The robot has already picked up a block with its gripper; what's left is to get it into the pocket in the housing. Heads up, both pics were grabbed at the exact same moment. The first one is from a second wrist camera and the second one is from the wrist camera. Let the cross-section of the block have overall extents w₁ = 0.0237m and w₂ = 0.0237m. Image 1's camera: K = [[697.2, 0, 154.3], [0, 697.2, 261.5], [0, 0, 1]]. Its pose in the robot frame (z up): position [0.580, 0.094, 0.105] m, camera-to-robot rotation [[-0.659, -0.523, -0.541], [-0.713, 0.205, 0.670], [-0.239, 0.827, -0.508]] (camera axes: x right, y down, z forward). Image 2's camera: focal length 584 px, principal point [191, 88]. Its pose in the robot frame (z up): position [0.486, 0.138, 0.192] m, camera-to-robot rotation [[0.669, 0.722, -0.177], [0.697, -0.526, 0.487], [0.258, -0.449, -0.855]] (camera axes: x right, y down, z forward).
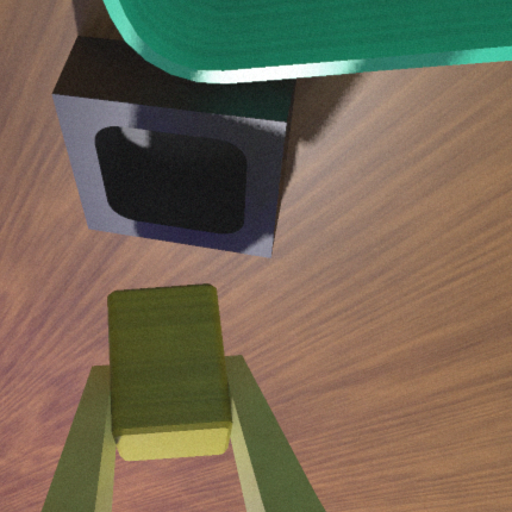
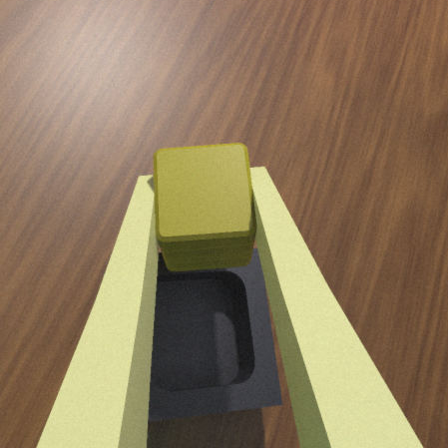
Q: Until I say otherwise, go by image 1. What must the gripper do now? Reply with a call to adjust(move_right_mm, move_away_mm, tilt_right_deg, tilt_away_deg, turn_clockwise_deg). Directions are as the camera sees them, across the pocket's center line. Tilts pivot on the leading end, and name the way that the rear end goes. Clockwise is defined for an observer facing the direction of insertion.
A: adjust(-5.4, -24.6, -18, -1, -2)
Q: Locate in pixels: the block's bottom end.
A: [163, 308]
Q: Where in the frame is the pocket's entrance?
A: [172, 184]
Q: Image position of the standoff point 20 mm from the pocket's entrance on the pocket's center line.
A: [148, 263]
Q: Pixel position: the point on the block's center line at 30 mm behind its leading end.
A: [173, 439]
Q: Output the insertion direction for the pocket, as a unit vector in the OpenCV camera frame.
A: [0.24, -0.83, 0.51]
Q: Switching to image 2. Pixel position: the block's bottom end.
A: [206, 227]
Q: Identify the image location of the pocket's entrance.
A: [200, 327]
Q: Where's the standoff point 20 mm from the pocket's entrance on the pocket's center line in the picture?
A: [221, 320]
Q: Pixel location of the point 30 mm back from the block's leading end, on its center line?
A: [203, 190]
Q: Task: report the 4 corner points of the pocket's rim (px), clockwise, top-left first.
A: [144, 275], [243, 269], [258, 381], [151, 393]
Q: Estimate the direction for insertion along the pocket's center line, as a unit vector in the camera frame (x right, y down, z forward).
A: [-0.26, 0.45, 0.86]
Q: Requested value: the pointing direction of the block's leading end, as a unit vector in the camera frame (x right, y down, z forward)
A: [0.04, 0.50, 0.86]
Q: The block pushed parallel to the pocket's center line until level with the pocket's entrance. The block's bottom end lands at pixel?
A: [191, 240]
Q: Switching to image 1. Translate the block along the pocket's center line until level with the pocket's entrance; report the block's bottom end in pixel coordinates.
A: [178, 250]
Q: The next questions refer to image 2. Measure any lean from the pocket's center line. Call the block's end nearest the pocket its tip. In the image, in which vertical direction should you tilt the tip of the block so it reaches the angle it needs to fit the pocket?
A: Up
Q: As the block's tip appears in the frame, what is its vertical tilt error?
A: Tip tilted down
